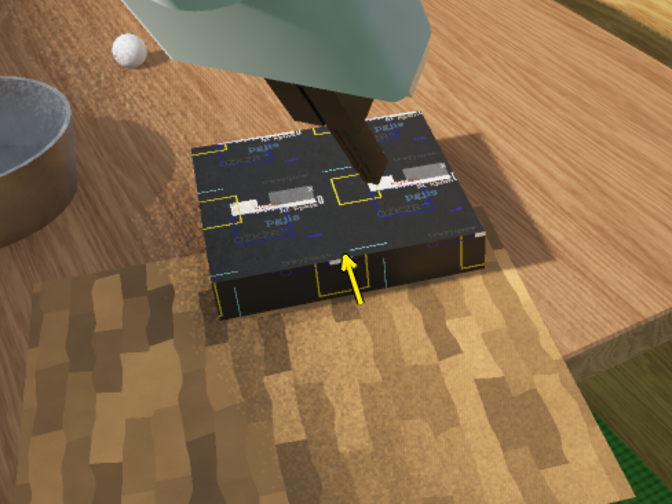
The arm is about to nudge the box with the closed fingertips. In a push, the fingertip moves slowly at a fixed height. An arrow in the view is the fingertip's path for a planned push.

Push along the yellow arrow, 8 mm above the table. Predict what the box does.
It slides along with almost no turn.

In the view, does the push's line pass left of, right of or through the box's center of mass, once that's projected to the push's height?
Through it

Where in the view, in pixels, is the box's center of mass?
(330, 205)

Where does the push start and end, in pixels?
From (360, 302) to (345, 256)
